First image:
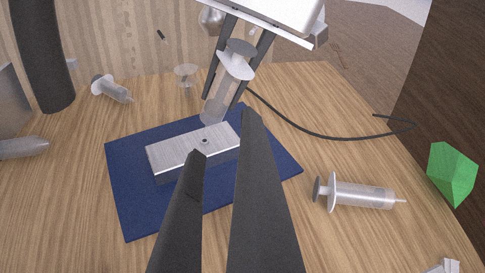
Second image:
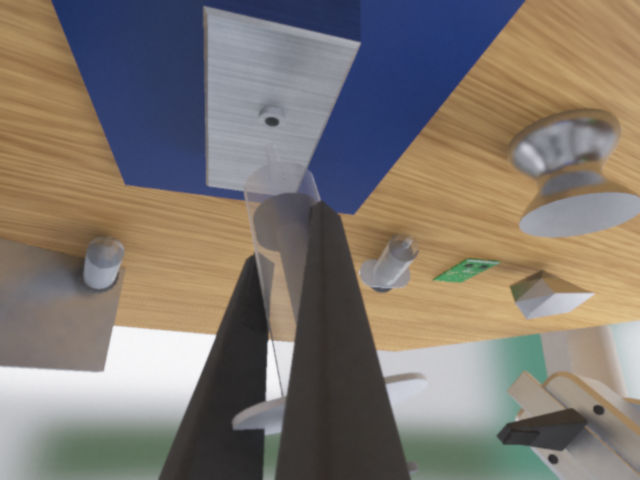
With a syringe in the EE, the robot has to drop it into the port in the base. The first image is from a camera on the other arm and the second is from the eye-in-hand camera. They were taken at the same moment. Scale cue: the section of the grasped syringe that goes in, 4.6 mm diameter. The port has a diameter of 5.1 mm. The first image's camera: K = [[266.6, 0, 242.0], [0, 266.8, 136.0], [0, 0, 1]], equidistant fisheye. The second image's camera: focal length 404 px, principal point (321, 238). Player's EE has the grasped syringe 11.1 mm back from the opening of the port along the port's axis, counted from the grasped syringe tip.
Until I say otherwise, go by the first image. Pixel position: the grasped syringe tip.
(204, 131)

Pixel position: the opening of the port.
(204, 140)

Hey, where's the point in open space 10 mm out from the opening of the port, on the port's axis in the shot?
(203, 133)

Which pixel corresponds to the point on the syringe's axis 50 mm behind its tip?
(221, 92)

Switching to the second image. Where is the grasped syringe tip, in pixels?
(269, 147)

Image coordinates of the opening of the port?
(272, 121)

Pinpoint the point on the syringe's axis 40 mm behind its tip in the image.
(294, 246)

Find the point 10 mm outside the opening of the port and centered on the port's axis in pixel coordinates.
(269, 146)

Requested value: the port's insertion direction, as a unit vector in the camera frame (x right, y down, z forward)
[0.02, -0.93, 0.37]

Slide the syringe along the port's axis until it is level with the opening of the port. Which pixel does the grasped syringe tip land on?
(271, 119)

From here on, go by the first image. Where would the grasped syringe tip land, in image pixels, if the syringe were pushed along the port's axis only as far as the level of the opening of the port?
(205, 139)

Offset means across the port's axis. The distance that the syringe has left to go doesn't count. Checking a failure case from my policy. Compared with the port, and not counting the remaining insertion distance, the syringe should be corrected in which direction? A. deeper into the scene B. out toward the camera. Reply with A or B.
B

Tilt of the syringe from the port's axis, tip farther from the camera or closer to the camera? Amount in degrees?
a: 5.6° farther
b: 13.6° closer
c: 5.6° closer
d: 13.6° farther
a

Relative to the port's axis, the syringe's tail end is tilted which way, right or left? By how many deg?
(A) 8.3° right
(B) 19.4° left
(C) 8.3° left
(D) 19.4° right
D

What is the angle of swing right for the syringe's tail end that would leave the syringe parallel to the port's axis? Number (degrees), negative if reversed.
-19.4

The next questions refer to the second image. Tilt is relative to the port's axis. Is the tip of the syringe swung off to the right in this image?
No.

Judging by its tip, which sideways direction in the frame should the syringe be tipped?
Right
